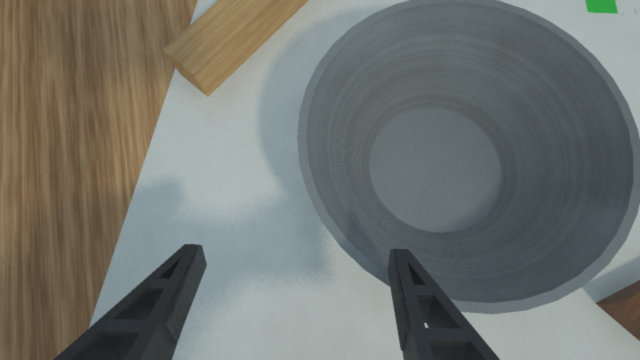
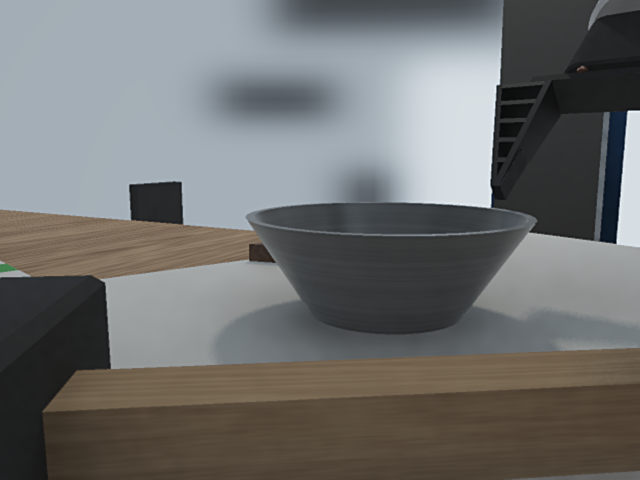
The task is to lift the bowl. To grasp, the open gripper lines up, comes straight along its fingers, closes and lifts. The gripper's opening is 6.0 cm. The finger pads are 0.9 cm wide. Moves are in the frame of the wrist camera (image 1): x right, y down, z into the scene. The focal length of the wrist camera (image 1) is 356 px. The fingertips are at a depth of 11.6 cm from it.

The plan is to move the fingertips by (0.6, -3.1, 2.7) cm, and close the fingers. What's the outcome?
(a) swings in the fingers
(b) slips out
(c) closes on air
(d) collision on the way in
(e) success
a

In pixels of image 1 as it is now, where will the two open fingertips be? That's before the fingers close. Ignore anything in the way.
(241, 163) and (390, 166)

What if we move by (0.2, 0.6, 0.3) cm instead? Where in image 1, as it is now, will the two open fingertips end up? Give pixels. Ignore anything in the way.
(213, 270) and (392, 274)

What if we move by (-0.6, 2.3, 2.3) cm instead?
(209, 300) and (362, 304)

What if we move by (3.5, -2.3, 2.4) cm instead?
(313, 185) and (467, 187)
